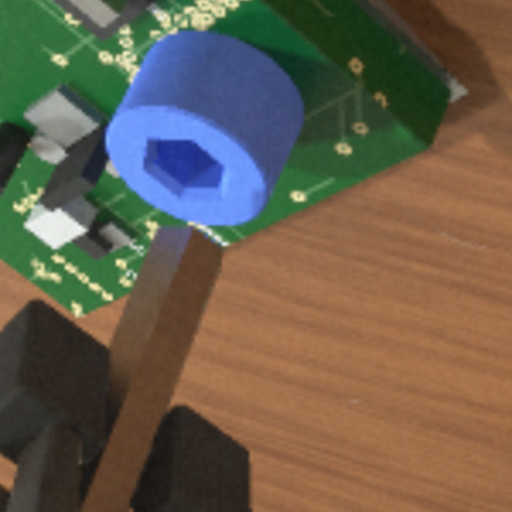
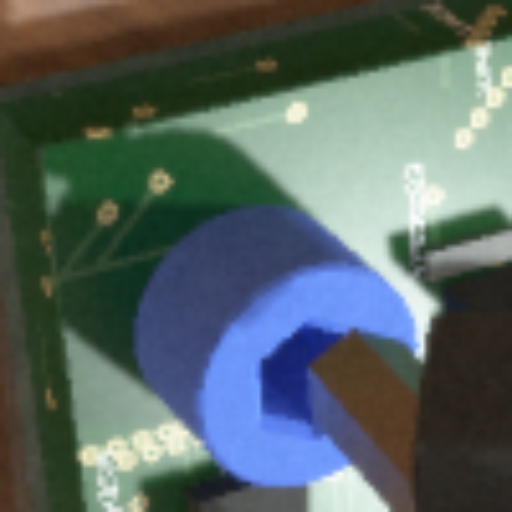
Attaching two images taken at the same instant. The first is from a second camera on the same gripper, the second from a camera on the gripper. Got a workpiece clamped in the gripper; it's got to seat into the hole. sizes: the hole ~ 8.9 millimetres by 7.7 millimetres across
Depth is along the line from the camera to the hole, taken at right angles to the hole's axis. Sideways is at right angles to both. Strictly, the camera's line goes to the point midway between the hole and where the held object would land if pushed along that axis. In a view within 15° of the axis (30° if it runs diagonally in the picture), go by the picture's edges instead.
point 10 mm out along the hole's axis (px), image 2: (373, 440)
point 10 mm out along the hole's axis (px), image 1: (151, 241)
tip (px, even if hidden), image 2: (354, 376)
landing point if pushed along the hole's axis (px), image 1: (215, 193)
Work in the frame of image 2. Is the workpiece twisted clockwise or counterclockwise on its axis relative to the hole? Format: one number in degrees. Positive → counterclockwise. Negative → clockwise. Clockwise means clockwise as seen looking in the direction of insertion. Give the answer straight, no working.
+1
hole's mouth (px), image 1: (186, 170)
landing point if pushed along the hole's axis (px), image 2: (308, 332)
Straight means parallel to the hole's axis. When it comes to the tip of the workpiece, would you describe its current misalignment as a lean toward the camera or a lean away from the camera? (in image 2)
Away
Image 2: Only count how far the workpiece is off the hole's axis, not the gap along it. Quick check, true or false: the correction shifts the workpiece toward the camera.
False
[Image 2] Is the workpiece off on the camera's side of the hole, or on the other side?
the camera's side
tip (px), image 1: (190, 246)
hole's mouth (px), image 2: (311, 379)
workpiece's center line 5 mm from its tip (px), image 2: (382, 407)
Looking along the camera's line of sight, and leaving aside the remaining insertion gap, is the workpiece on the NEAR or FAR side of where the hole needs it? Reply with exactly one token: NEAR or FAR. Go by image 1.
FAR
